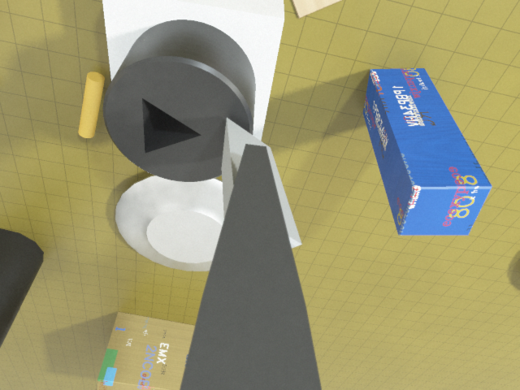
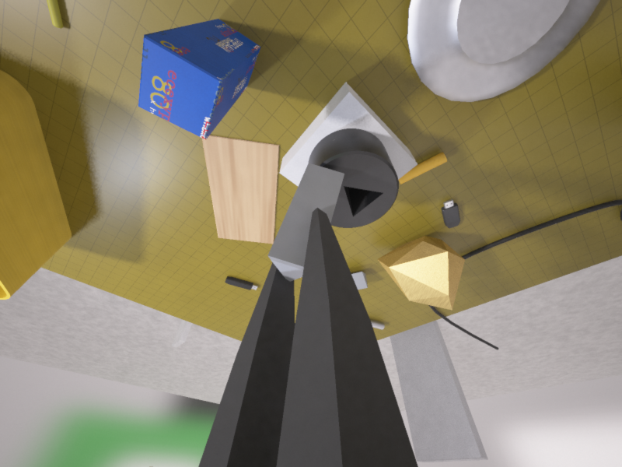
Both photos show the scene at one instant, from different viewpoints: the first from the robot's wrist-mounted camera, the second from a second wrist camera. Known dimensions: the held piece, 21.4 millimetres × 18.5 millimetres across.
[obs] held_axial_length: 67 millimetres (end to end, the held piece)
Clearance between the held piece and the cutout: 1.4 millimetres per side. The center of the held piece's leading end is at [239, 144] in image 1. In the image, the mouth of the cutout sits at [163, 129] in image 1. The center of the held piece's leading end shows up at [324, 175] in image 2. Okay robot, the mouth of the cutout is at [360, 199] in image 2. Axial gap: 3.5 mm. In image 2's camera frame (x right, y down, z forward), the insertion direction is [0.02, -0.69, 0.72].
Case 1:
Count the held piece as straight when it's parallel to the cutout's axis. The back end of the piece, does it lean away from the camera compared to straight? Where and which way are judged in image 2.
Yes
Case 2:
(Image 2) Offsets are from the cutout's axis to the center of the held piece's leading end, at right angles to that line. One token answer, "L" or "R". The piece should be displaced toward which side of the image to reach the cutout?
R
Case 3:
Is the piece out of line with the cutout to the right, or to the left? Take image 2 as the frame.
left
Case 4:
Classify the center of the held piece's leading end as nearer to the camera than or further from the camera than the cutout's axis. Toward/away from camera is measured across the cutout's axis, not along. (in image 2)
Nearer
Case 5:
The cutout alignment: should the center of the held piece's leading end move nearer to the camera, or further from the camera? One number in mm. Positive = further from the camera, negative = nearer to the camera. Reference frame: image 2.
+24
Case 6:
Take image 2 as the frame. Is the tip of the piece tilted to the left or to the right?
The tip is tilted to the right.
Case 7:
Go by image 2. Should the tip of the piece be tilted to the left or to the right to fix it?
The tip should be tilted to the left.
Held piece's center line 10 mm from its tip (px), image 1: [241, 154]
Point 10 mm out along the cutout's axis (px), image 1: [157, 145]
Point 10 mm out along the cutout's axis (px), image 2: [362, 208]
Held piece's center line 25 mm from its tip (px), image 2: [314, 205]
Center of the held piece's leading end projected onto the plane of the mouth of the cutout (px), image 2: [324, 172]
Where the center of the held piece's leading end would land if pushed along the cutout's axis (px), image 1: [240, 138]
